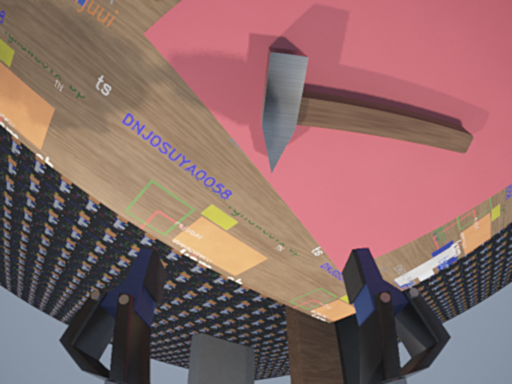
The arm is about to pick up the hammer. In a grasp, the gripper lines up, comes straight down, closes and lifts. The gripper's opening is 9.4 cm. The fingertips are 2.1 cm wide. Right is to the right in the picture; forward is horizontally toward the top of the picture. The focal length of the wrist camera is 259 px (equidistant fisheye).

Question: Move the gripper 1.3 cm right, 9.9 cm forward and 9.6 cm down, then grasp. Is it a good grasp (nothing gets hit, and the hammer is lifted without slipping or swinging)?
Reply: No

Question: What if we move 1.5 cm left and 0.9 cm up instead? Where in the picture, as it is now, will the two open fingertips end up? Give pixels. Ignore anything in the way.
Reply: (131, 273) and (320, 277)

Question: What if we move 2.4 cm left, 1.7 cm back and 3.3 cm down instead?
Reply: (147, 234) and (291, 235)
